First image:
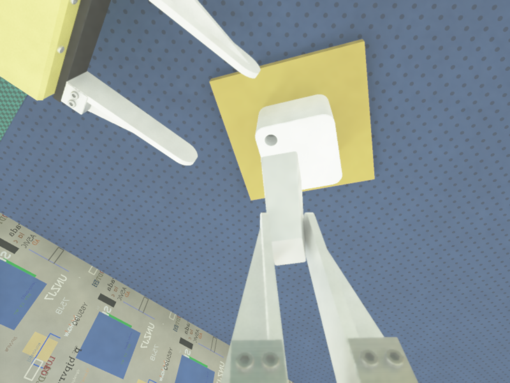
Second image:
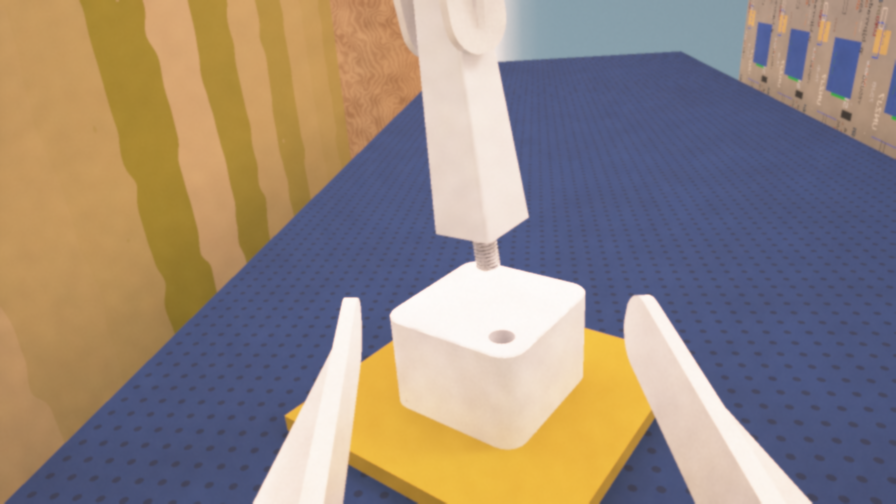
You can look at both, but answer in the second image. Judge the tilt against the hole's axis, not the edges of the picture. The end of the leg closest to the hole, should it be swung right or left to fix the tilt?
It should be swung left.
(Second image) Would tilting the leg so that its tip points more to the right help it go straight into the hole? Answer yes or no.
no
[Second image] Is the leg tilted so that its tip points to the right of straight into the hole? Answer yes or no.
yes
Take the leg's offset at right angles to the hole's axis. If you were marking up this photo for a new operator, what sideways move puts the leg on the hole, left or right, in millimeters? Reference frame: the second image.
Right, 4 mm
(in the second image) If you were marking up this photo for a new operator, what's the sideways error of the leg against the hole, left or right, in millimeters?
Left, 4 mm
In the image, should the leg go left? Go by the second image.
No
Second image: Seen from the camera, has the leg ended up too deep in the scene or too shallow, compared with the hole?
Too deep
